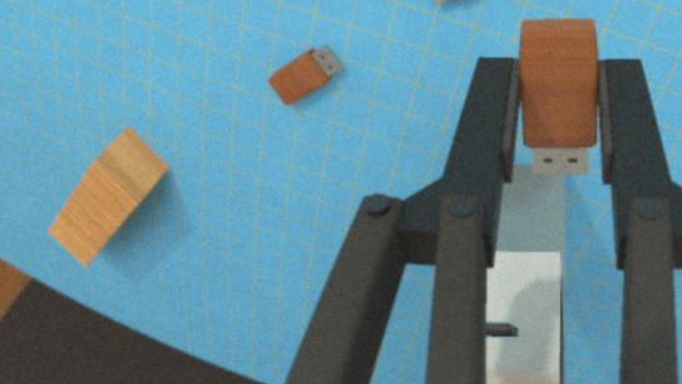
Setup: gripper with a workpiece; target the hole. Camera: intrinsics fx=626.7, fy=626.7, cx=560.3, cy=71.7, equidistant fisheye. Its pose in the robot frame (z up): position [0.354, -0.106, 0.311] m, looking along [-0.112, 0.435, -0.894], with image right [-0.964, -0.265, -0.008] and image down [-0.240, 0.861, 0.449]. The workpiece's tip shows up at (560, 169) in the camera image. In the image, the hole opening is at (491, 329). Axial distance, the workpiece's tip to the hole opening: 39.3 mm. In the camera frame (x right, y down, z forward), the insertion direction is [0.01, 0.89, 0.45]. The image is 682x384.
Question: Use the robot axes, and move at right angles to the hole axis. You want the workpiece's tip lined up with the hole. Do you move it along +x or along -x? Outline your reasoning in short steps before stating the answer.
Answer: Move right ≈ -20.5 mm, along [-0.96, -0.27, -0.09]
Move farther from the camera ≈ -18.8 mm, along [0.09, 0.03, -1.00]
x: -20.5 × -0.96 + -18.8 × 0.09 = 18.0 mm
=> +x

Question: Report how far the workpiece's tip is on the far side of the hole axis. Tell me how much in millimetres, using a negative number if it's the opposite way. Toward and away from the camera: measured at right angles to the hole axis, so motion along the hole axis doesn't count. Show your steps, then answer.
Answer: Tip at (560, 169), hole at (491, 329)
Gap along the axis ≈ 39.3 mm
Pushed straight in, it lands at (561, 277)
Its miss has a component of 48.5 px farther from the camera
Scale that way ≈ 2.58 px/mm
Offset = 48.5 / 2.58 = 18.8 mm
=> 18.8

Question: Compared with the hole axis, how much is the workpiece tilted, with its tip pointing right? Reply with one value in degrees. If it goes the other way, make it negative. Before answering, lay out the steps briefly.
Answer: Tip at (560, 169)
30 mm back along its center line: (558, 62)
If it were straight, that would be at (559, 64)
The difference has a component of 0.3 px left
At about 4.28 px/mm, that's 0.3 / 4.28 = 0.1 mm
Its rear end leans asin(0.1 / 30) = 0° that way
=> 0

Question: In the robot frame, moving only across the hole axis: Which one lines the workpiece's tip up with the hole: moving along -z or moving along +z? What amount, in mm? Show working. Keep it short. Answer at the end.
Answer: Move right ≈ -20.5 mm, along [-0.96, -0.27, -0.09]
Move farther from the camera ≈ -18.8 mm, along [0.09, 0.03, -1.00]
z: -20.5 × -0.09 + -18.8 × -1.0 = 20.6 mm
=> +z, 20.6 mm

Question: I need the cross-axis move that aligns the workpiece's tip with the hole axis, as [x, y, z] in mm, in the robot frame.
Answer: [18.0, 5.1, 20.7]

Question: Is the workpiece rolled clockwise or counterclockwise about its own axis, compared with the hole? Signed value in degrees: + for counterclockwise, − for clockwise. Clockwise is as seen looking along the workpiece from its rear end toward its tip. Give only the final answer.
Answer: 0

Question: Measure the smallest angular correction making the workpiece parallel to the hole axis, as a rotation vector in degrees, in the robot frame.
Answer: [-1, 0, 0]
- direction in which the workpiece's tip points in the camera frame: [0.01, 0.91, 0.42]
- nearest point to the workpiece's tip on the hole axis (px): (478, 220)
